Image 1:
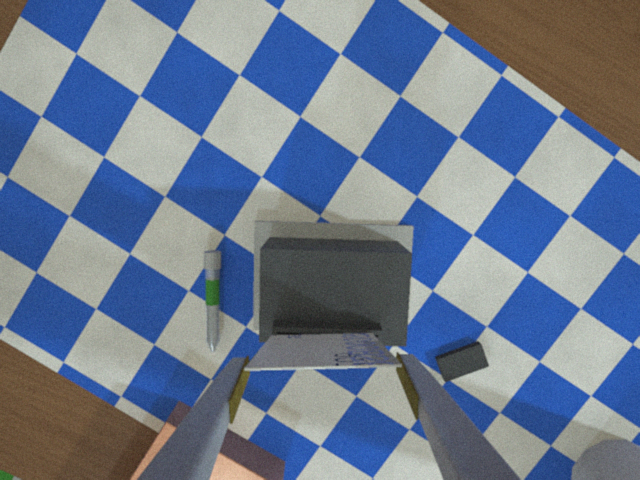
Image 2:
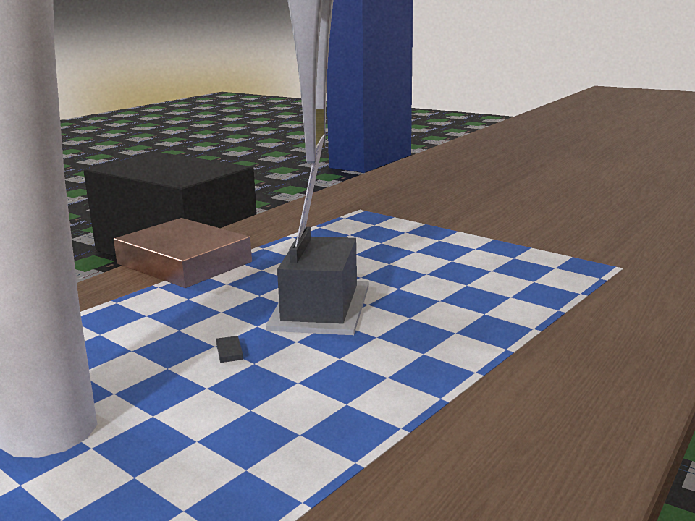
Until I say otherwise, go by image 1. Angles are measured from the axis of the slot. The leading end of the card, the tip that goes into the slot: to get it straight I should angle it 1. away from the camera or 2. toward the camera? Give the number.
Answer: 2
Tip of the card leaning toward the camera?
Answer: No
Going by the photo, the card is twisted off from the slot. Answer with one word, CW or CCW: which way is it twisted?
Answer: CCW
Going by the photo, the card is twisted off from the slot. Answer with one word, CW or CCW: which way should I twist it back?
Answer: CW
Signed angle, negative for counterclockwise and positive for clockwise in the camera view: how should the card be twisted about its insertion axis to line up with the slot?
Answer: 3°
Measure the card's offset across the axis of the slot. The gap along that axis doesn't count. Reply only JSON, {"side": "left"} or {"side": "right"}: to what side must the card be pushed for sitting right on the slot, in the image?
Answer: {"side": "right"}
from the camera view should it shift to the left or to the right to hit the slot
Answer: to the right
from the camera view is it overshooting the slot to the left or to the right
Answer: to the left
